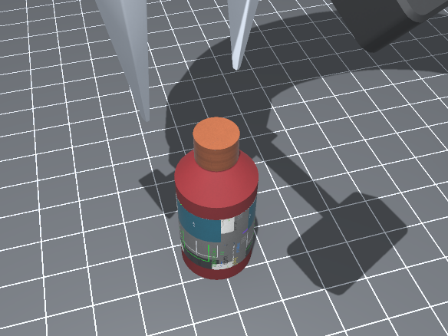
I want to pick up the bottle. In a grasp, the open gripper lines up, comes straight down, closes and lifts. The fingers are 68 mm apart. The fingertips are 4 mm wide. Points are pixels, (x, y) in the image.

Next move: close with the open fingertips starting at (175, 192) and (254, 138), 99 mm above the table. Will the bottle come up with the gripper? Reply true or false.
true
